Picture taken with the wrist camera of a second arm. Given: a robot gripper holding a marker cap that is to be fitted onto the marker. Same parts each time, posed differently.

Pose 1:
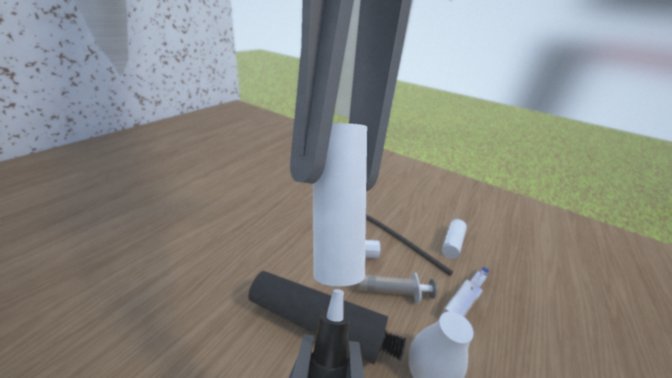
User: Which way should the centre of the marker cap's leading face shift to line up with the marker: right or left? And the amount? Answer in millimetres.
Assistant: 0 mm
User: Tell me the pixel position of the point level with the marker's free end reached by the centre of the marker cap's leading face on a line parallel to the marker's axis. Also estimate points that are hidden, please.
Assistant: (336, 298)
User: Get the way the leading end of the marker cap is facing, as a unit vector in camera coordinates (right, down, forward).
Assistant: [0.00, 1.00, 0.09]

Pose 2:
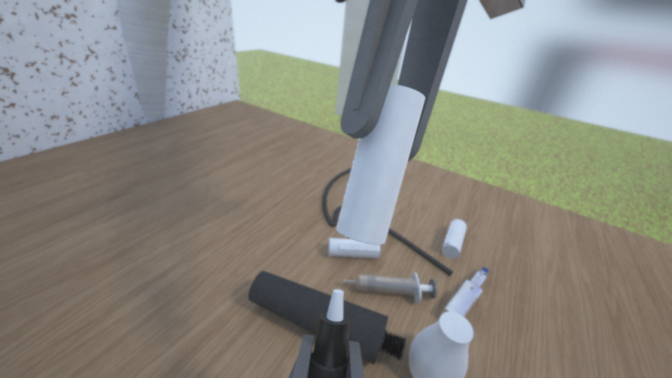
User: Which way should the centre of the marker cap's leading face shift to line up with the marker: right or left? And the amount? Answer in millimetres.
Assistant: left, 5 mm
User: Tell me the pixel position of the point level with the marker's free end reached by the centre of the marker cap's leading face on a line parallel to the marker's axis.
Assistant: (351, 297)
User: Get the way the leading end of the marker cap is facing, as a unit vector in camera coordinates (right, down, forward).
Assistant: [-0.25, 0.96, 0.09]

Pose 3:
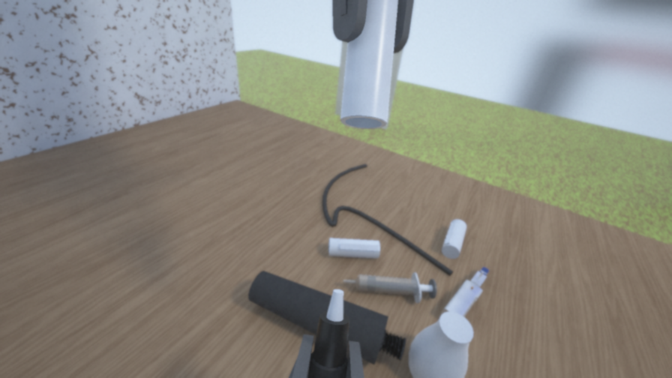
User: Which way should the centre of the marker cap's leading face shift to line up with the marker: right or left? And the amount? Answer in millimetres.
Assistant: left, 1 mm
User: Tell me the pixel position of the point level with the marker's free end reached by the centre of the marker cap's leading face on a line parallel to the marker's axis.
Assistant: (340, 289)
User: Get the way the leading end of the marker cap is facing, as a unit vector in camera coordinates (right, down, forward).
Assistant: [-0.09, 1.00, -0.03]

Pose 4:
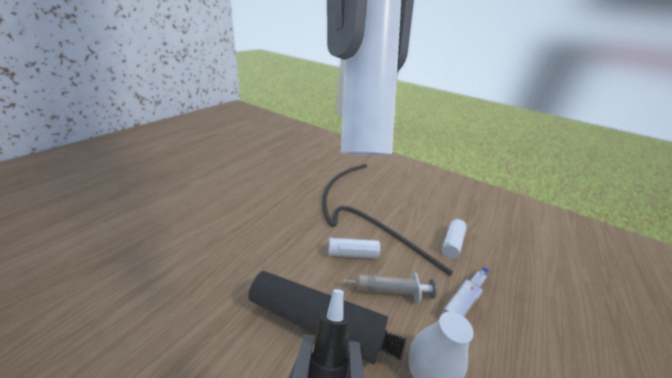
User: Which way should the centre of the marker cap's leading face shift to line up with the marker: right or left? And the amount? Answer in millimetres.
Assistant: left, 3 mm
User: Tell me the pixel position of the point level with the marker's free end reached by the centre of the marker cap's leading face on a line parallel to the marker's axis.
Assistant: (346, 298)
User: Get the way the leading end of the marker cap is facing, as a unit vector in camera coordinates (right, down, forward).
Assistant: [-0.04, 1.00, 0.08]

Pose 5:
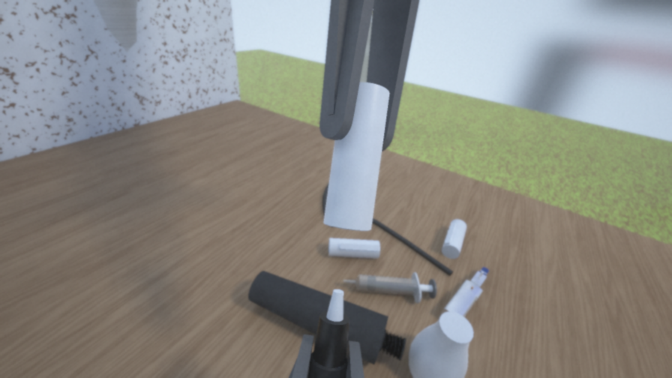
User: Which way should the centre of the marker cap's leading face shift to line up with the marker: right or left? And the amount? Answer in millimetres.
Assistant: 0 mm
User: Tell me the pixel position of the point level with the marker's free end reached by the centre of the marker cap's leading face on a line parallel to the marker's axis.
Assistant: (338, 291)
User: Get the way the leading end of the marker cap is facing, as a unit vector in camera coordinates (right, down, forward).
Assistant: [-0.14, 0.99, -0.01]
